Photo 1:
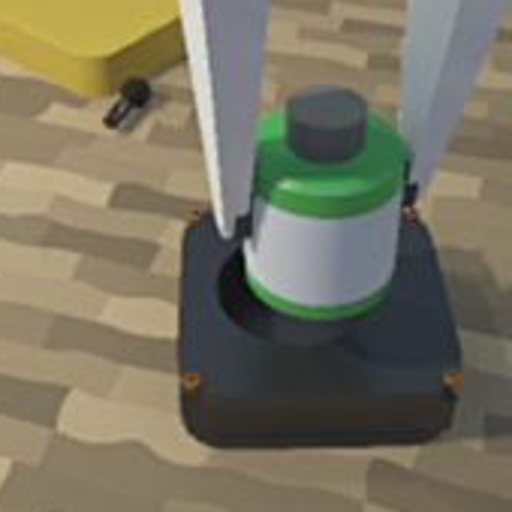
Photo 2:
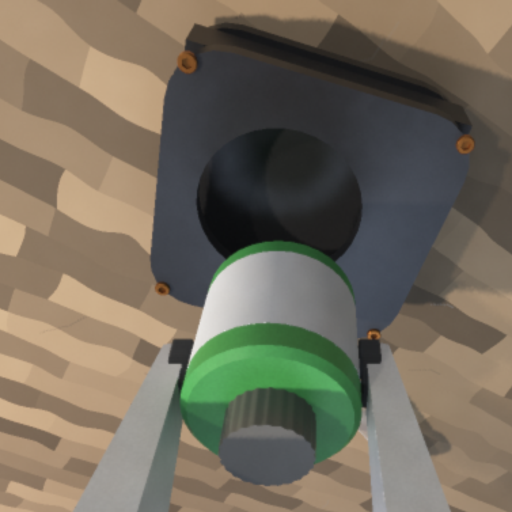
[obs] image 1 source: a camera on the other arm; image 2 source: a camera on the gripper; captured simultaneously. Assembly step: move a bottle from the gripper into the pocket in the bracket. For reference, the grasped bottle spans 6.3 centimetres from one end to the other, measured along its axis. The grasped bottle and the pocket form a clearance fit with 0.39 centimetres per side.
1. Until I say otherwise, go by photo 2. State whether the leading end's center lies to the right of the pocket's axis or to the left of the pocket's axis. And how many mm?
Right, 3 mm
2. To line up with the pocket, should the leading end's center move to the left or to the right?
Left
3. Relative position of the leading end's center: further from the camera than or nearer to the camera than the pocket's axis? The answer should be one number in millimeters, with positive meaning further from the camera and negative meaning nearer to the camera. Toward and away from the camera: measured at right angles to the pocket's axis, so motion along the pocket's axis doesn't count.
18
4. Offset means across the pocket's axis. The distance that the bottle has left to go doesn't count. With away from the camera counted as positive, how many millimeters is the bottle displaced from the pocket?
18 mm
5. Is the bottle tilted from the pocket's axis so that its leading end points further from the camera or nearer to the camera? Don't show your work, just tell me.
Further
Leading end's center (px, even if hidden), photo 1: (319, 271)
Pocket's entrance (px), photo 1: (293, 285)
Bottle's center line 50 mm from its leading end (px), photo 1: (325, 143)
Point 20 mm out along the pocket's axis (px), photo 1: (295, 244)
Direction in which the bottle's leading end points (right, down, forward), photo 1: [0.00, 0.80, 0.60]
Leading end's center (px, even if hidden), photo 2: (282, 302)
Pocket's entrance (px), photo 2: (279, 211)
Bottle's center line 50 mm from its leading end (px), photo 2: (270, 417)
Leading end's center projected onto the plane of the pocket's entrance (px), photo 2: (285, 259)
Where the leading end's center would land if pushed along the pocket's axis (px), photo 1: (314, 323)
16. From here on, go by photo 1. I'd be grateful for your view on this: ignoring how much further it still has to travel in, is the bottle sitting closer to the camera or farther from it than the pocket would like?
closer
